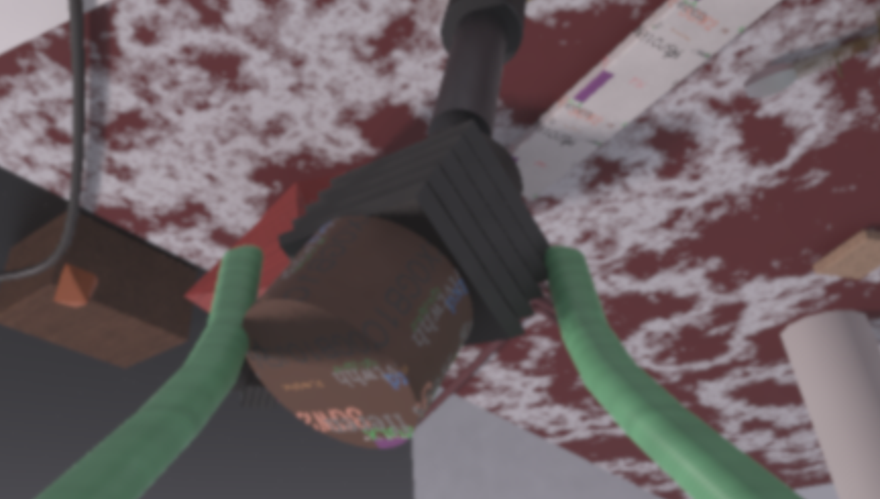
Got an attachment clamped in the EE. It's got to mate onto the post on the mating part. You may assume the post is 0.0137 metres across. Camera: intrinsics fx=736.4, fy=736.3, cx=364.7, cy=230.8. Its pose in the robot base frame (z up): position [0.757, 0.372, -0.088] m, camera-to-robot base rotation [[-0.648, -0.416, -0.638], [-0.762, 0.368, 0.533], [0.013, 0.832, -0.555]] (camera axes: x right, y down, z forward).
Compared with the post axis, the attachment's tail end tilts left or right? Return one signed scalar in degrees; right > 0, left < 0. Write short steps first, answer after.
Leading end at (468, 176)
50 mm back along its center line: (343, 352)
If it were straight, that would be at (432, 375)
The difference has a component of 93.1 px left
At about 6.69 px/mm, that's 93.1 / 6.69 = 13.9 mm
Its tail end leans asin(13.9 / 50) = 16° that way, so its leading end points right
So: -16
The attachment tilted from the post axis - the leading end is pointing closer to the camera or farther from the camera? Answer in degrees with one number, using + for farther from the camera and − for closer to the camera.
-2
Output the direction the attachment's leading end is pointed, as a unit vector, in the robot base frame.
[-0.48, -0.23, -0.85]
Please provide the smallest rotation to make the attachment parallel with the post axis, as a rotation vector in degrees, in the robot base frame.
[12, -10, -4]
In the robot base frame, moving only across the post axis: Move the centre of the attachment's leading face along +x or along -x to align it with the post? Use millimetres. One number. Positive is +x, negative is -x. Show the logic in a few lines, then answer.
Move right ≈ -3.3 mm, along [-0.64, -0.73, 0.23]
Move farther from the camera ≈ 0.0 mm, along [-0.69, 0.68, 0.25]
x: -3.3 × -0.64 + 0.0 × -0.69 = 2.1 mm
So: 2.1
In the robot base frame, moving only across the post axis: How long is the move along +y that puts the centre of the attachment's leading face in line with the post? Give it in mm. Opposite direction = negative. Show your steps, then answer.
Move right ≈ -3.3 mm, along [-0.64, -0.73, 0.23]
Move farther from the camera ≈ 0.0 mm, along [-0.69, 0.68, 0.25]
y: -3.3 × -0.73 + 0.0 × 0.68 = 2.4 mm
So: 2.4
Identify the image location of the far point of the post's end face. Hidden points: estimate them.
(454, 163)
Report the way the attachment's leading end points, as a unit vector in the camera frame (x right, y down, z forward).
[0.47, -0.58, 0.66]
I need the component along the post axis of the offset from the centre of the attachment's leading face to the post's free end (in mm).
13.3 mm
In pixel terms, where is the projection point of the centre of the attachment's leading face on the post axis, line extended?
(451, 173)
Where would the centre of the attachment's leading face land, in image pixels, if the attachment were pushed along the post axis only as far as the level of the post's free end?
(475, 140)
